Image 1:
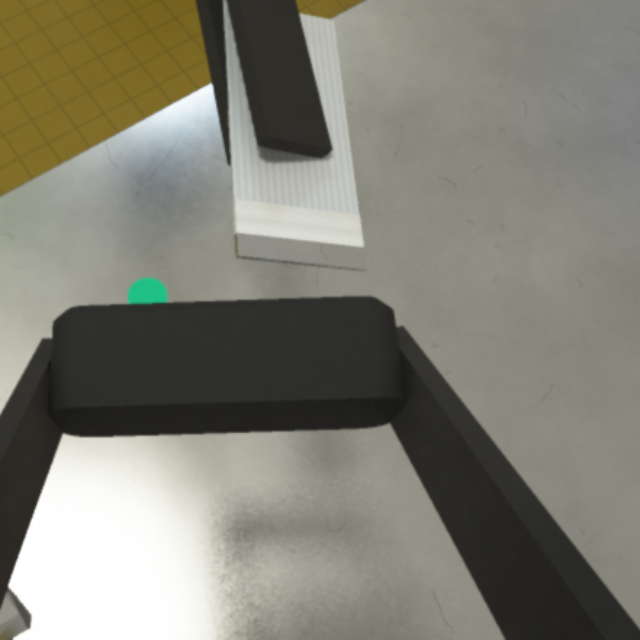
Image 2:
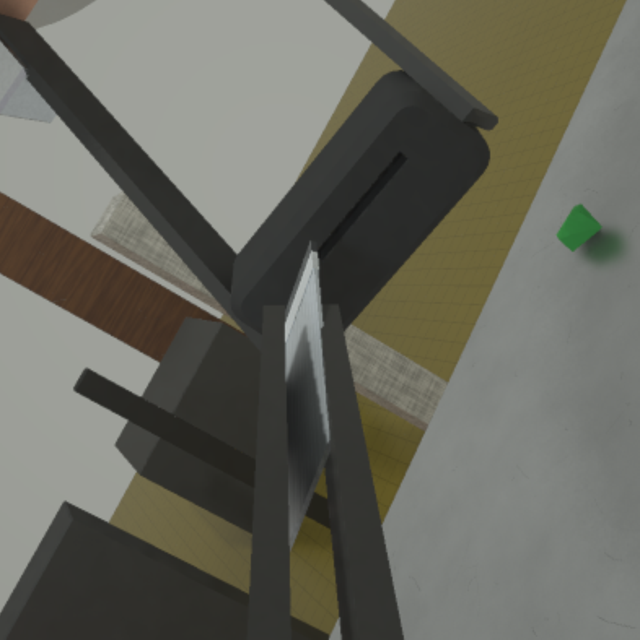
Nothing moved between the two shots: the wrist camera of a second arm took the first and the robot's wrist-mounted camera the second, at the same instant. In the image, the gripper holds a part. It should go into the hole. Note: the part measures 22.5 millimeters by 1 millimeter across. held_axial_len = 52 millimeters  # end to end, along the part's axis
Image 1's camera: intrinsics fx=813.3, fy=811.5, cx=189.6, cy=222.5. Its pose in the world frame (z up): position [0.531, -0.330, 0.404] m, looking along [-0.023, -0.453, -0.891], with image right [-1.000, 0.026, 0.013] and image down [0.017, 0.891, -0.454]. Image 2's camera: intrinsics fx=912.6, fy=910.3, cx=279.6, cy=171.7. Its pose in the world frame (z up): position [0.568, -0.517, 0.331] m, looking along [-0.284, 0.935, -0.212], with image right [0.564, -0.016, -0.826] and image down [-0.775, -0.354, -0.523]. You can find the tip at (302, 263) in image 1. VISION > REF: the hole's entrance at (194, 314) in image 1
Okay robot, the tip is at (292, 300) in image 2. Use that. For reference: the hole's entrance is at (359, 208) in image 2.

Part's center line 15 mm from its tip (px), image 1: (295, 182)
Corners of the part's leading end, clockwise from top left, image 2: (310, 240), (316, 242), (275, 356), (269, 355)
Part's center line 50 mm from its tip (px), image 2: (299, 508)
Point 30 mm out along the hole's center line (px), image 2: (378, 291)
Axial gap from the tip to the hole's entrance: 7 mm
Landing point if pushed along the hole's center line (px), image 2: (291, 279)
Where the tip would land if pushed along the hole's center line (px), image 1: (306, 307)
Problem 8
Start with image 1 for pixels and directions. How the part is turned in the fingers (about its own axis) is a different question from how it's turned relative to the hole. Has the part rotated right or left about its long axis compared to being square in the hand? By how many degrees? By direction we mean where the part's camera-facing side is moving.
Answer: Left, 18.1 degrees
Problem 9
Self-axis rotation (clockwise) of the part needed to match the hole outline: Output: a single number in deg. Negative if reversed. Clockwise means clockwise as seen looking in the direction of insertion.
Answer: 19.3
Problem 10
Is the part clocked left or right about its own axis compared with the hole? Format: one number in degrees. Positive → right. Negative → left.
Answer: 19.3
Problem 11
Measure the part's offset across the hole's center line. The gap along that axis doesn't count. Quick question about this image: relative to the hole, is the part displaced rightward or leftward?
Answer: It's displaced rightward.
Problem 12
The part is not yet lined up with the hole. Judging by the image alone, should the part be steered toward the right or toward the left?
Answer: Toward the left
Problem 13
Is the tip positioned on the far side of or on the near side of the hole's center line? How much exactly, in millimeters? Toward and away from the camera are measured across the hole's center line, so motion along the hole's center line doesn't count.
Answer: 0 mm
